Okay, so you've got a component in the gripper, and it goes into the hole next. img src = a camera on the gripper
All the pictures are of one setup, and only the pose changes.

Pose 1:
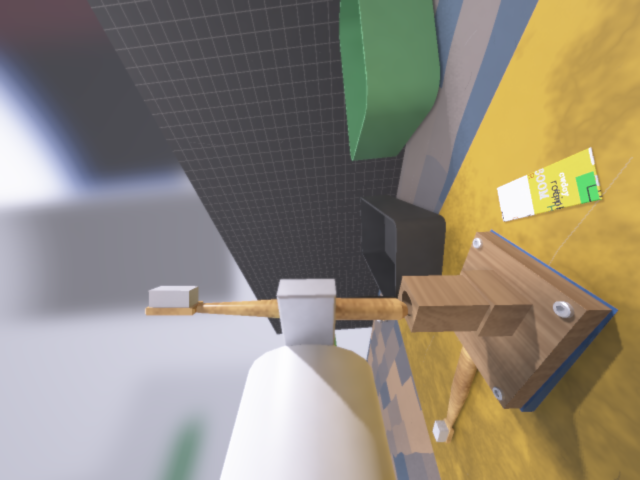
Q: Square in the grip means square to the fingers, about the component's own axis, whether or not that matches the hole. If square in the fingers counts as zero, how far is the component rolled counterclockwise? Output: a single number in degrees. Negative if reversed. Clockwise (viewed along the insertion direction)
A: +27
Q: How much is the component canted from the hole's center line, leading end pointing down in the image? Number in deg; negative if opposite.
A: +1
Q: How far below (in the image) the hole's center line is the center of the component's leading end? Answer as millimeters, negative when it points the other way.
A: +3.2
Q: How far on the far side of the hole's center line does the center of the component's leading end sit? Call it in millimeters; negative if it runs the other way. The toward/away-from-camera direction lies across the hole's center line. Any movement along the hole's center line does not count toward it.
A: -2.7
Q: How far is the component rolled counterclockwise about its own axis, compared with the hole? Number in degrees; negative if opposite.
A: +27

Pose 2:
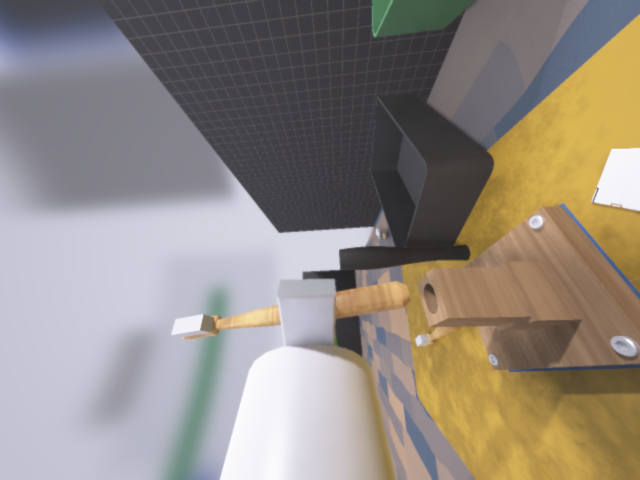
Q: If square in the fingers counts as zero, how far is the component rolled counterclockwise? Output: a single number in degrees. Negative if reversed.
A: -28
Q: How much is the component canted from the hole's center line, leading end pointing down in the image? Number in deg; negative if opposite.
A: -8
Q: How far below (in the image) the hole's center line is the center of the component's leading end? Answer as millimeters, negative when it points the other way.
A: -2.8
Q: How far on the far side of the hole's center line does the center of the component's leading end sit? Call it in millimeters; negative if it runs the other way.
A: -1.1
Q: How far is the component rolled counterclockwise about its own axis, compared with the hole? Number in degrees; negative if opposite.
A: 0
